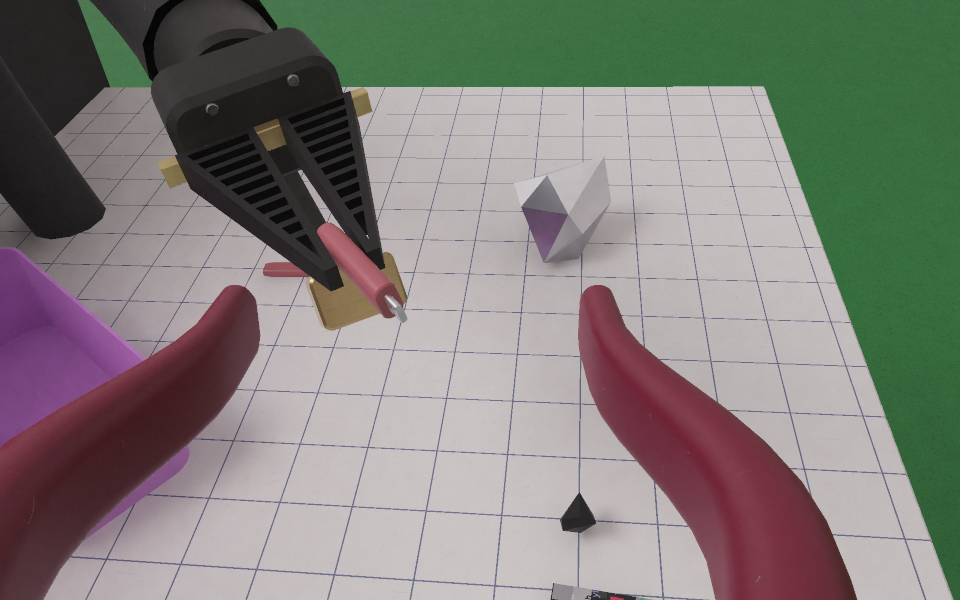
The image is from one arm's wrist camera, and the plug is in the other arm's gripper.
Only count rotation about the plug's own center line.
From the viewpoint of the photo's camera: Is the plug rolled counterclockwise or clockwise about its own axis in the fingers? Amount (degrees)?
8.3° counterclockwise

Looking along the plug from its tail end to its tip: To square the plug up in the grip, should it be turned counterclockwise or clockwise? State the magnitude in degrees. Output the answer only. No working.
8.3° counterclockwise

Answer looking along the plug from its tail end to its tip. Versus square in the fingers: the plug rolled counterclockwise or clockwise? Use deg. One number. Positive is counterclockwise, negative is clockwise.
-8.3
